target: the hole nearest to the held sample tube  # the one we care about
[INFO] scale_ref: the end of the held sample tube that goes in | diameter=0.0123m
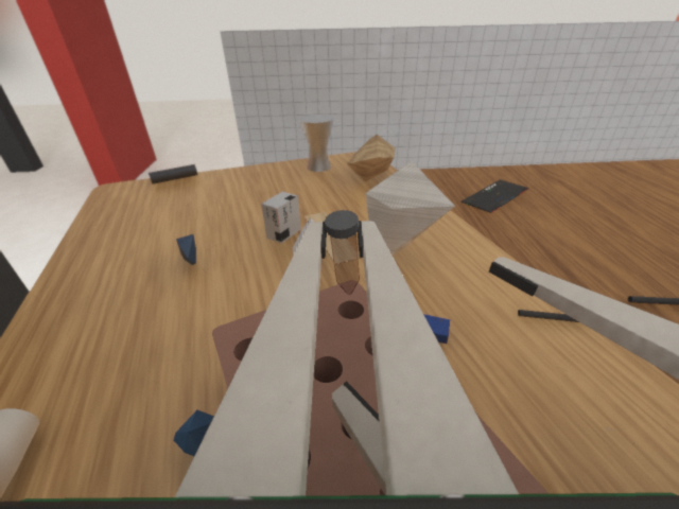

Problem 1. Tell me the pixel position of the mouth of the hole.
(351, 309)
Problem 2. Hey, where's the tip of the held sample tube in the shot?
(349, 292)
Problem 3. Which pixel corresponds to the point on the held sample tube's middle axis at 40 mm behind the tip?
(343, 235)
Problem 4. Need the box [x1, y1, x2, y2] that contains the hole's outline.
[337, 300, 364, 319]
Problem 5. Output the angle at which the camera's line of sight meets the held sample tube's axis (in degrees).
42.3°
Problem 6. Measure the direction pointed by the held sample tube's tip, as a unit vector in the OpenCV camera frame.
[0.09, 0.75, 0.66]
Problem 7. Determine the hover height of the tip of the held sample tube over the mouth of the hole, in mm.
11.7 mm
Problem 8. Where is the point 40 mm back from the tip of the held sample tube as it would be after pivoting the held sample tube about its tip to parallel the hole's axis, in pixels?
(349, 229)
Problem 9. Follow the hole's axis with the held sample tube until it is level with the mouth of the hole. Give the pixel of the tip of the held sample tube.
(349, 308)
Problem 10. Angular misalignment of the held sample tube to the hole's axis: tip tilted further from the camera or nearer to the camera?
further
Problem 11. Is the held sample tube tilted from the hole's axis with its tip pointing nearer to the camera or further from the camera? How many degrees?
further, 6.6°
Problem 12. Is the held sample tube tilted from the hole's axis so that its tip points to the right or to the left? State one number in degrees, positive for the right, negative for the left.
4.1
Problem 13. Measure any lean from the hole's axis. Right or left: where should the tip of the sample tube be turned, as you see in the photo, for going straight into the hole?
left
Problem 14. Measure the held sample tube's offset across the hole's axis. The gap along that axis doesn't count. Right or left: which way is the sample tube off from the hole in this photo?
It's off to the left.
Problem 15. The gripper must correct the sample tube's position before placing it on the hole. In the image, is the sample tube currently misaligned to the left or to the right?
To the left
